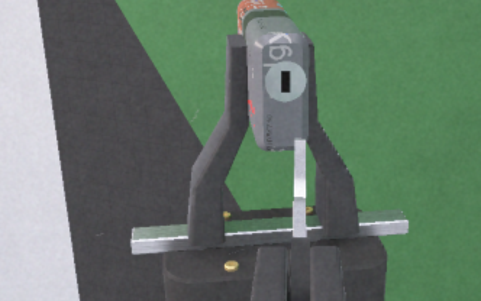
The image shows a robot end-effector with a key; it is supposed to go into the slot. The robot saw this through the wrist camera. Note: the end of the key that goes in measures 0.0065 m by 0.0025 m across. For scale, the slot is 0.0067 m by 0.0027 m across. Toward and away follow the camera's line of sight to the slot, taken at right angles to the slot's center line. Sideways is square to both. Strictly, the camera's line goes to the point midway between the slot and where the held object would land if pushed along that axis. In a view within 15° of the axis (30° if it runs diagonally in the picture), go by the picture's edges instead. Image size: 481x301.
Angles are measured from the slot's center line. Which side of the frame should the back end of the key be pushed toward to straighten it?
Right
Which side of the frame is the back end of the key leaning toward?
Left
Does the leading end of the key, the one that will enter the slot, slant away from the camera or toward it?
toward
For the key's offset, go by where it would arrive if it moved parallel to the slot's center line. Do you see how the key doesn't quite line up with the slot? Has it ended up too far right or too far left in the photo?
It's ended up too far left.
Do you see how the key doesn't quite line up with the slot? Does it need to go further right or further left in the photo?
It needs to go further right.
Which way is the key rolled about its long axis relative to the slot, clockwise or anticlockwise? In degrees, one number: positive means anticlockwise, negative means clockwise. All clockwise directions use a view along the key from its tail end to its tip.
0
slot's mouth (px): [285, 81]
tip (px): [300, 141]
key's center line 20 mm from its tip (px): [299, 204]
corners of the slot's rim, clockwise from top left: [281, 70], [290, 70], [290, 92], [281, 92]
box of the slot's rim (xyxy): [281, 70, 290, 92]
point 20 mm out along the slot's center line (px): [295, 102]
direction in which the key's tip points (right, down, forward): [0.01, -0.72, 0.69]
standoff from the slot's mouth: 46.8 mm
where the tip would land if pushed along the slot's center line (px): [275, 84]
